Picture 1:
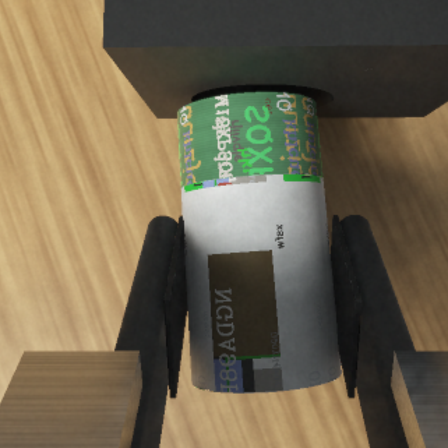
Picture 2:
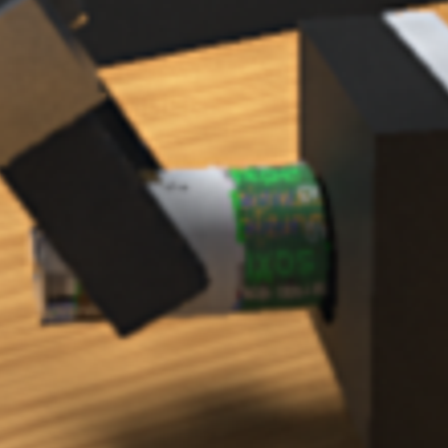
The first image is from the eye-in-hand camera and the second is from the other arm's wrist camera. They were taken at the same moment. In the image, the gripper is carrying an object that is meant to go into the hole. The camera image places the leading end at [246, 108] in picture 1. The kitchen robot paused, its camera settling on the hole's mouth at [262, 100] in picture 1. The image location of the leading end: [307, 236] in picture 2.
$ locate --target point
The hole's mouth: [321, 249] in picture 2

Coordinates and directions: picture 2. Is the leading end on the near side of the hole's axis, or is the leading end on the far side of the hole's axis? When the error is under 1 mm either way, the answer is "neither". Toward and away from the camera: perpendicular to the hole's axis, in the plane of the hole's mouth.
Far side
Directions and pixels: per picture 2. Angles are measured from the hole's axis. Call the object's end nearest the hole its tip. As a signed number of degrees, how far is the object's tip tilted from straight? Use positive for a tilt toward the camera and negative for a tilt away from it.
-4°
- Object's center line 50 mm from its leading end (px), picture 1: [262, 326]
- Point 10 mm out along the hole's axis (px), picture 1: [262, 141]
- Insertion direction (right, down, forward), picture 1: [0.00, -0.99, 0.15]
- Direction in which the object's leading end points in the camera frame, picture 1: [-0.07, -0.98, 0.19]
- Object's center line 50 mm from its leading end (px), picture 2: [86, 249]
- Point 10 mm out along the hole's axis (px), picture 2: [276, 252]
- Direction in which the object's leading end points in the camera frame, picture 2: [0.99, -0.04, 0.10]
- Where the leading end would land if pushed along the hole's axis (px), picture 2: [317, 235]
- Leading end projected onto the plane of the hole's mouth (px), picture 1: [246, 99]
